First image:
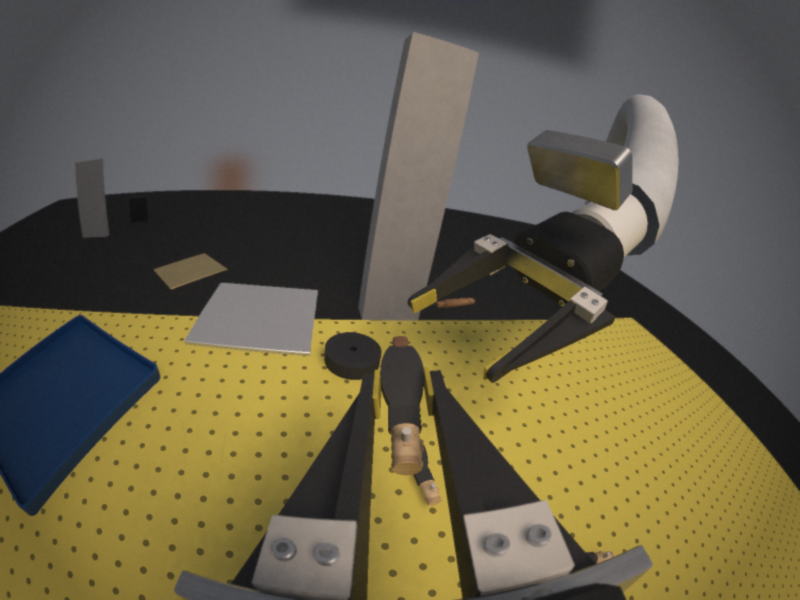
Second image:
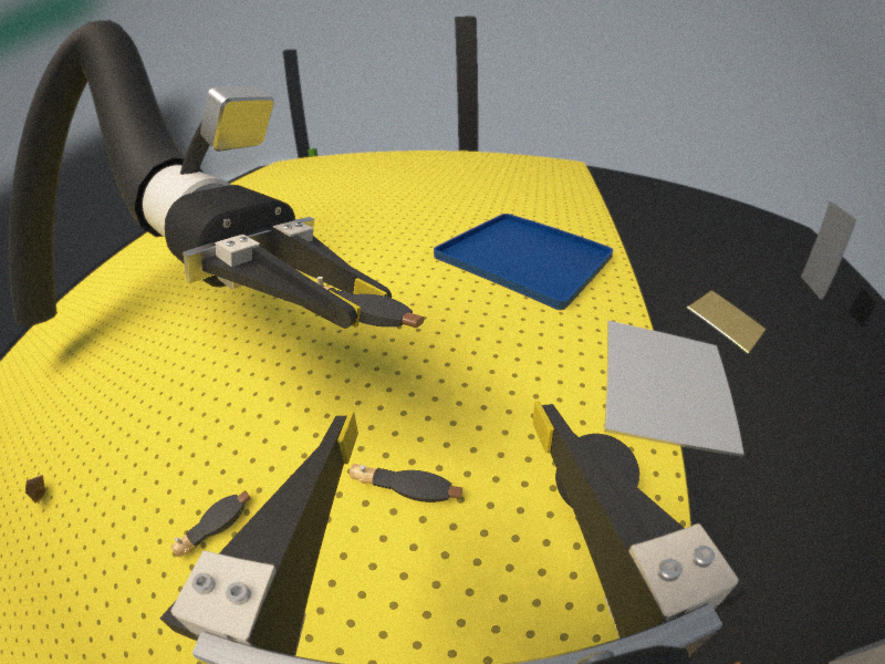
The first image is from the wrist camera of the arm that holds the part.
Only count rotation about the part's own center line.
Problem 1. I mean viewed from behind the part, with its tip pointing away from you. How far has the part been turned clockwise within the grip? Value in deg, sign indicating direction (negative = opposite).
3

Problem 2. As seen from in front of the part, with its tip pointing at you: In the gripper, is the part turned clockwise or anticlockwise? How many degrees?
Anticlockwise, 3 deg

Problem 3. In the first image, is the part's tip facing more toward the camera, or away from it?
Away

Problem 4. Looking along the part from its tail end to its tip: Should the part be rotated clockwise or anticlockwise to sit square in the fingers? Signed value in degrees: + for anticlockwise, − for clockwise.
3
